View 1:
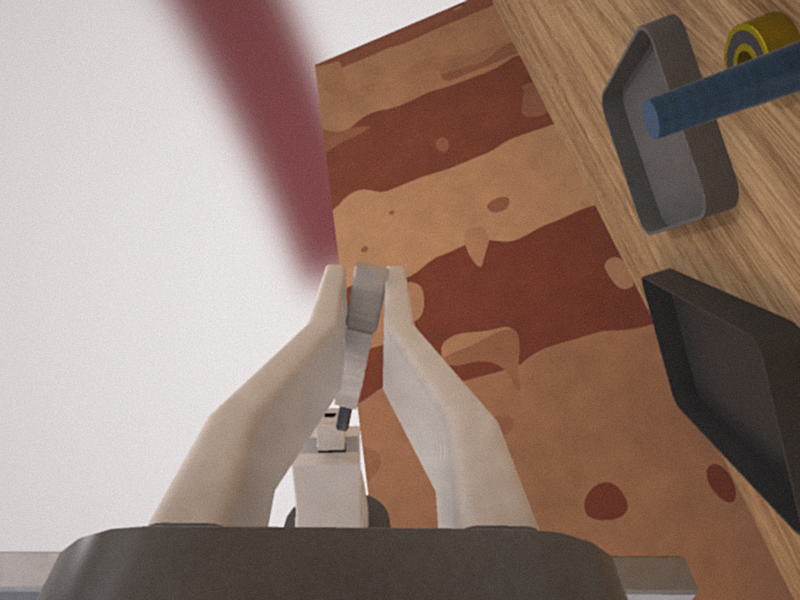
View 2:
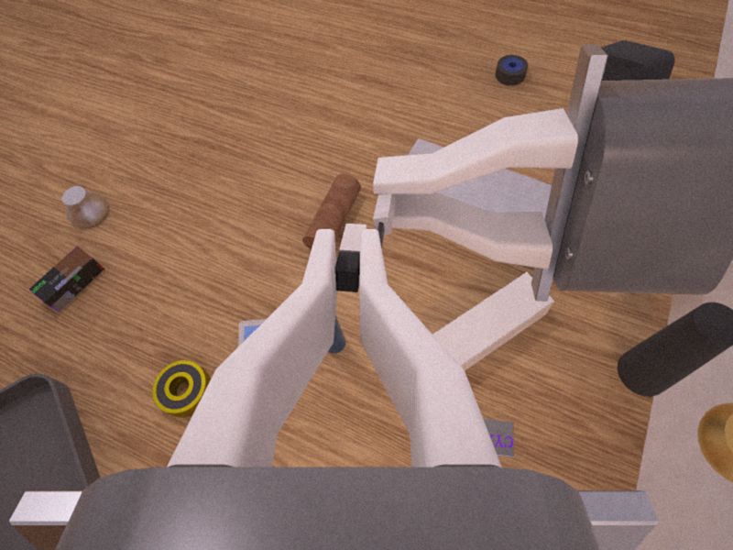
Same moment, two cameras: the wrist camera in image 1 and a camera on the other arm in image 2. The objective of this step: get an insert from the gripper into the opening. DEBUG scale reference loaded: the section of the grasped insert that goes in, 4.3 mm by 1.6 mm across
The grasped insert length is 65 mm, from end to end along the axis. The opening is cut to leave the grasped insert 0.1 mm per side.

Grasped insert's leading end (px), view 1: (341, 429)
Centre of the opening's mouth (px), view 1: (329, 415)
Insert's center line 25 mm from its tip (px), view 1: (351, 375)
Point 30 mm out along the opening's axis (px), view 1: (325, 351)
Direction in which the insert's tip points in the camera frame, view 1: [-0.19, 0.78, 0.59]
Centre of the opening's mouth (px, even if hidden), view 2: (356, 235)
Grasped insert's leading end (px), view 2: (379, 243)
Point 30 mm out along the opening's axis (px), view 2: (366, 190)
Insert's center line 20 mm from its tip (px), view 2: (383, 219)
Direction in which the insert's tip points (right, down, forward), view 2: [-0.10, 0.51, -0.85]
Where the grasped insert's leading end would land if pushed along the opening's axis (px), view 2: (378, 247)
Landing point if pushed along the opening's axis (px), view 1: (341, 432)
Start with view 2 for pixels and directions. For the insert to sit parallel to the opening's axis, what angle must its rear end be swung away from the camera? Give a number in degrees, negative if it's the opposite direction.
-9
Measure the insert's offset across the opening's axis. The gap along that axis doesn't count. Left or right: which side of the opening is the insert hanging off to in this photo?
right
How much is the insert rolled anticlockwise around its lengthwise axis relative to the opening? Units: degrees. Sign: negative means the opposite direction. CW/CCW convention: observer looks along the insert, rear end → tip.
-12
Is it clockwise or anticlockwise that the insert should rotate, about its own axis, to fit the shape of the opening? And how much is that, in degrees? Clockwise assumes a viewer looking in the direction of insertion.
12 deg anticlockwise
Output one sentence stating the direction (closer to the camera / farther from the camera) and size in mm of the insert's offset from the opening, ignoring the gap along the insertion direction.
The insert is 3 mm farther from the camera.
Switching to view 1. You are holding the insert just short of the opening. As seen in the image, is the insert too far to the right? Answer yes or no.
Yes
